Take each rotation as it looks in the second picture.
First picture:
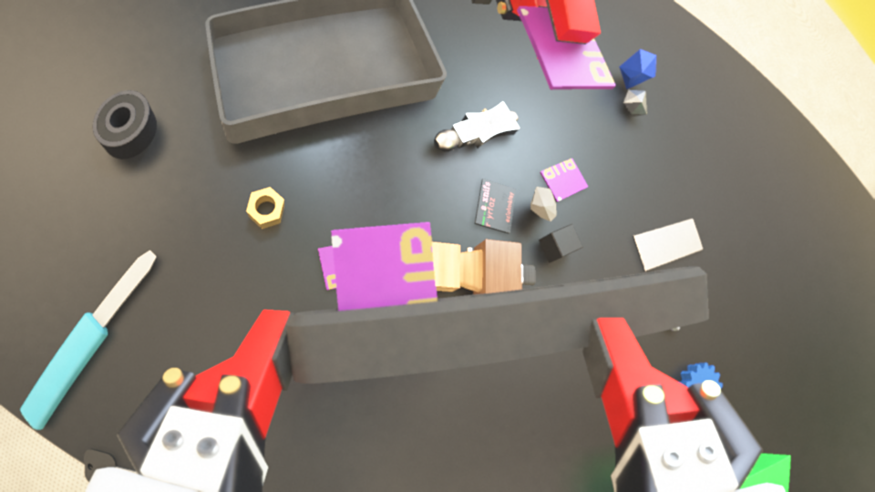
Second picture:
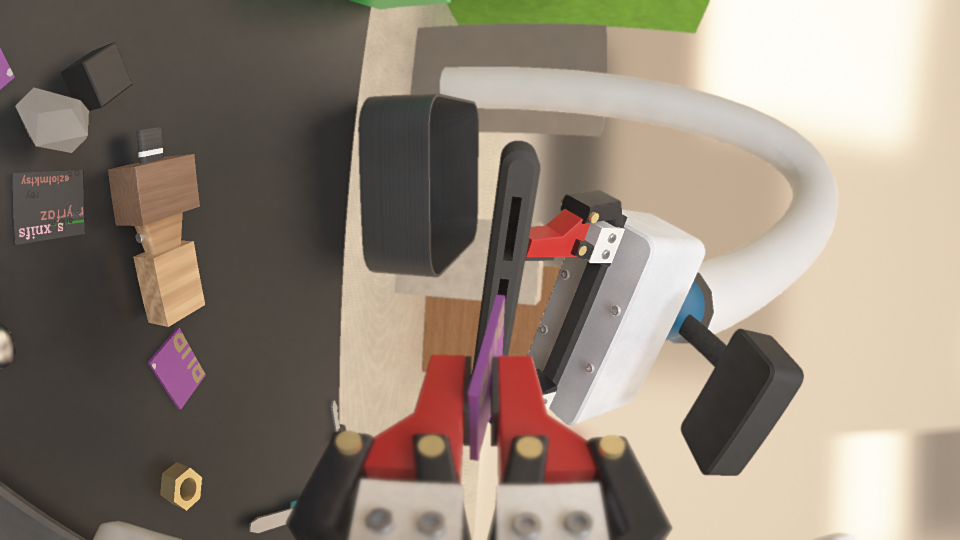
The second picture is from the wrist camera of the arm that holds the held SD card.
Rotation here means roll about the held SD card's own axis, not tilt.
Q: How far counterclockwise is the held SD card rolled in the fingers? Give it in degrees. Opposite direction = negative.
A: +1
